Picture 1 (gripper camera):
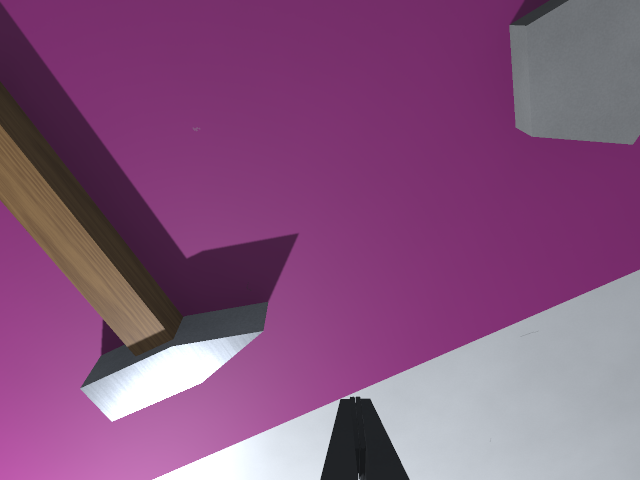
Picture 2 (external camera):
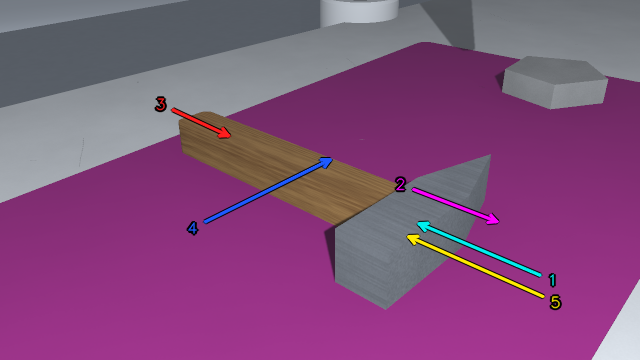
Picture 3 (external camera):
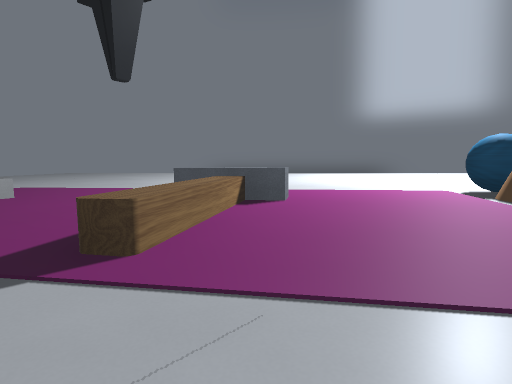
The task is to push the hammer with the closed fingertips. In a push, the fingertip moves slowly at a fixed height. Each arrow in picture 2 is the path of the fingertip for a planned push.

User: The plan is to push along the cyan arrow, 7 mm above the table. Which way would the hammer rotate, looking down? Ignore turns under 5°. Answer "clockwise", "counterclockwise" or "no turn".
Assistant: counterclockwise
